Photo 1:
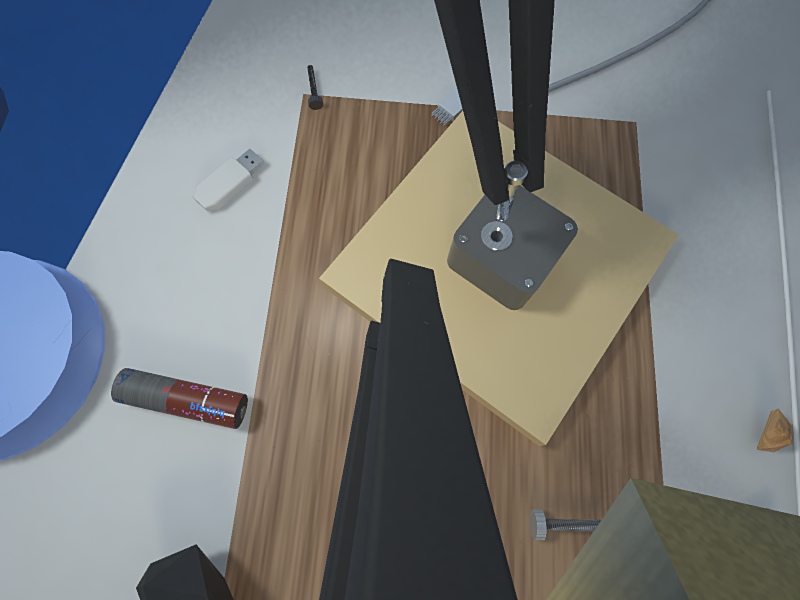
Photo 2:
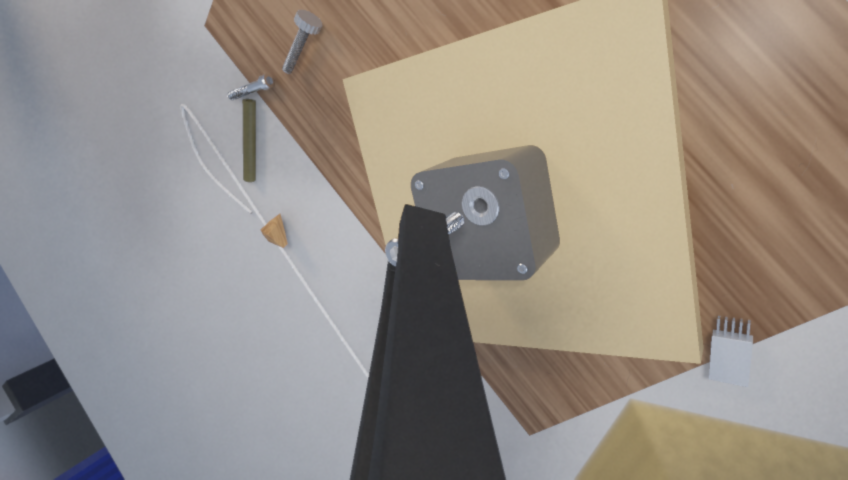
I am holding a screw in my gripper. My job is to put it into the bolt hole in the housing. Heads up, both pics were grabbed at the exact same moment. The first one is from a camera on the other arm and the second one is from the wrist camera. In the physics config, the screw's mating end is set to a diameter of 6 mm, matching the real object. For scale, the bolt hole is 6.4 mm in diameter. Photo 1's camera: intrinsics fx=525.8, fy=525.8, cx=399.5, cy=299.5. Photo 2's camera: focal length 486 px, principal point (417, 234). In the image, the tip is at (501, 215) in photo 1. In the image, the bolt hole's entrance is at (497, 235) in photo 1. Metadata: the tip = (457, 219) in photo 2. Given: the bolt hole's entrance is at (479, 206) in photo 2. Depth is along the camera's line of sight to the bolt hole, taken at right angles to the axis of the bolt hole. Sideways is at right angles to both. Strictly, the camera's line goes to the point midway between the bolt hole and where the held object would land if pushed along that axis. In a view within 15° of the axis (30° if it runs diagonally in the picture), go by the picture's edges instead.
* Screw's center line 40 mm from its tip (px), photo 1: (516, 169)
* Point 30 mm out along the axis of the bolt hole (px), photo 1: (510, 207)
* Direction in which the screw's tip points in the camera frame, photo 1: [0.04, 0.31, 0.95]
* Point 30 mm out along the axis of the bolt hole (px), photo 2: (440, 230)
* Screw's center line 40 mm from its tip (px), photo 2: (397, 254)
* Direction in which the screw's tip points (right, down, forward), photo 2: [0.51, -0.28, 0.81]
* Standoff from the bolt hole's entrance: 20.8 mm
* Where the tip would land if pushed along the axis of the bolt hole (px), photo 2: (482, 203)
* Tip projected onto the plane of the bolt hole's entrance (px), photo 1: (493, 234)

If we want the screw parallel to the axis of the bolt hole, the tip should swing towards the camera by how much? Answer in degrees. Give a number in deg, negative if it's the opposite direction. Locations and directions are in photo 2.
4

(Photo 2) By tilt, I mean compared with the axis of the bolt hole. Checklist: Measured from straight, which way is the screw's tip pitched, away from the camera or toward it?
The tip is pitched 4° away from the camera.

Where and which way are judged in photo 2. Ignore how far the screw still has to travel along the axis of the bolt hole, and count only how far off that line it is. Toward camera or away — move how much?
2.1 mm away from the camera.

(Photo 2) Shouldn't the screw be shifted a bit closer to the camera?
No

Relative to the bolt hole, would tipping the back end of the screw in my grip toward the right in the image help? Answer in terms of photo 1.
Yes

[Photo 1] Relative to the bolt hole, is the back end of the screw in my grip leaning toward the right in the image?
No
